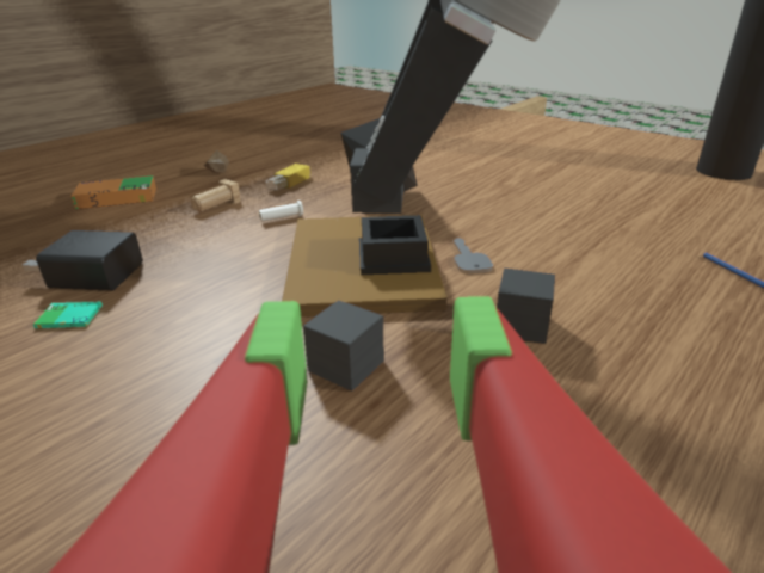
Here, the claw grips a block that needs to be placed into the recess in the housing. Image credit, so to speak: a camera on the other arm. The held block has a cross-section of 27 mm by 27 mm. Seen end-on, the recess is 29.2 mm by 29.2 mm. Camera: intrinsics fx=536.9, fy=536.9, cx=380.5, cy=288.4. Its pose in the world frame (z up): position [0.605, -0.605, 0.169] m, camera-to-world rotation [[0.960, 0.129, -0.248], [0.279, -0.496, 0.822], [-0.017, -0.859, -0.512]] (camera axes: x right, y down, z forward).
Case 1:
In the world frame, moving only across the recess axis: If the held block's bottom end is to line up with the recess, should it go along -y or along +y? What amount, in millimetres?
+y, 21.6 mm
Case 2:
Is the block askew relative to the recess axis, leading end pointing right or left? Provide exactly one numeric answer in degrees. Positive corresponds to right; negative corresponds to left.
0
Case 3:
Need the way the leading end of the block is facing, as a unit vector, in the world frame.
[-0.01, 0.04, -1.00]
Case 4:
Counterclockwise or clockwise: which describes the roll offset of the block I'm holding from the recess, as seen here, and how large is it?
Clockwise, 7°.
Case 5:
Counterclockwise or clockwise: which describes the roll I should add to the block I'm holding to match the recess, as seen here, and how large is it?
Counterclockwise, 7°.
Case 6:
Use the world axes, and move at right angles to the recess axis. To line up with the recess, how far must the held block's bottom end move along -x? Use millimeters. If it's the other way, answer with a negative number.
-2.6
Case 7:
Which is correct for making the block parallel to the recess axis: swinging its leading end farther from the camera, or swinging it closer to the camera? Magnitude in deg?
Closer, 2°
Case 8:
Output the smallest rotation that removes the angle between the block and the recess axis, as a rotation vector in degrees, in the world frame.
[-2, -1, 0]
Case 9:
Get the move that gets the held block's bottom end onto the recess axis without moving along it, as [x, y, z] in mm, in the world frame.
[2.6, 21.6, 0.0]
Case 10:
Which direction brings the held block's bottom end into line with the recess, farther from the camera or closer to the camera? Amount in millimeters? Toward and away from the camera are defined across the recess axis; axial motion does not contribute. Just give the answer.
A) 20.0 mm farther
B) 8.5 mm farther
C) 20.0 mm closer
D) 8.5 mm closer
A
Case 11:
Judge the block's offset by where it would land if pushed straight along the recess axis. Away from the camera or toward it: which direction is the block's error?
Toward the camera.
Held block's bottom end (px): (378, 203)
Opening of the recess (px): (393, 228)
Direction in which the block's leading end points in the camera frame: [0.02, 0.84, 0.55]
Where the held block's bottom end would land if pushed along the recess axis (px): (379, 242)
